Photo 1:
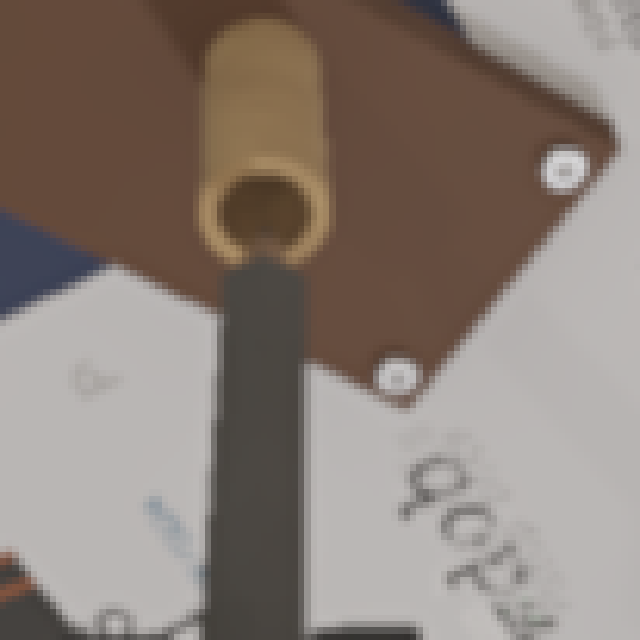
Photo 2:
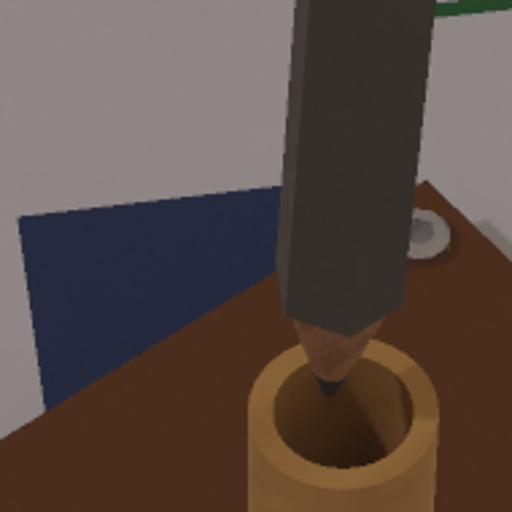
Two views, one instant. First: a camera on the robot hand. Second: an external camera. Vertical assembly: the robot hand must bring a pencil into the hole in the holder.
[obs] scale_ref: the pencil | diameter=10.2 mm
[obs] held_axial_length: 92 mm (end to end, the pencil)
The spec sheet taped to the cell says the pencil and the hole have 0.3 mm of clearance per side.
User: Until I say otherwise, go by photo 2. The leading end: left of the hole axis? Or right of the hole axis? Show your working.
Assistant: Leading end at (329, 392), hole at (343, 411)
Gap along the axis ≈ 1.9 mm
Pushed straight in, it lands at (328, 407)
Its miss has a component of 14.7 px left
Scale that way ≈ 13.02 px/mm
Offset = 14.7 / 13.02 = 1.1 mm
So: Left
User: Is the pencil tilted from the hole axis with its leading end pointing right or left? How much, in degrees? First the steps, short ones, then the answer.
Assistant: Leading end at (329, 392)
30 mm back along its center line: (352, 133)
If it were straight, that would be at (335, 137)
The difference has a component of 17.3 px right
At about 13.99 px/mm, that's 17.3 / 13.99 = 1.2 mm
Its tail end leans asin(1.2 / 30) = 2° that way, so its leading end points left
So: 2° left
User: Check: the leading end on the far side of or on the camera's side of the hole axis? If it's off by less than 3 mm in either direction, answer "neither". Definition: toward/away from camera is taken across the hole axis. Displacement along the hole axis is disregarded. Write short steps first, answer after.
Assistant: Photo 2: leading end at (329, 392), hole at (343, 411)
Photo 1: leading end at (265, 232), hole at (264, 214)
Let g be the gap along the axis, d the offset away from photo 2's camera, and s the offset to the right in photo 2
s ≈ -1.1 mm
In photo 2 it looks 1.4 mm out along the axis: 0.6 g + 0.8 d = 1.4
In photo 1 it looks 0.0 mm across the axis (right is positive): -0.95 d - 0.3 s = 0.0
Solving: g = 1.9 mm, d = 0.3 mm
So: neither
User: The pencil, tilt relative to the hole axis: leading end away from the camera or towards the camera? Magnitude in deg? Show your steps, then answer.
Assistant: Leading end at (329, 392)
30 mm back along its center line: (352, 133)
If it were straight, that would be at (335, 137)
The difference has a component of 4.9 px away from the camera
At about 10.61 px/mm, that's 4.9 / 10.61 = 0.5 mm
Its tail end leans asin(0.5 / 30) = 1° that way, so its leading end points towards the camera
So: 1° towards
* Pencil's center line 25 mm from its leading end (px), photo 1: (261, 359)
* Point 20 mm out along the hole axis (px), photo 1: (267, 317)
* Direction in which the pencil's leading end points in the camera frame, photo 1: [0.06, -0.50, 0.86]
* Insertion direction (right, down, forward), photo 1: [0.03, -0.53, 0.85]
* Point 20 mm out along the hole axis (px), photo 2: (348, 246)
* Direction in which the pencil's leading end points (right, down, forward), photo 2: [-0.11, 0.70, 0.70]
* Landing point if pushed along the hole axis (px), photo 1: (265, 222)
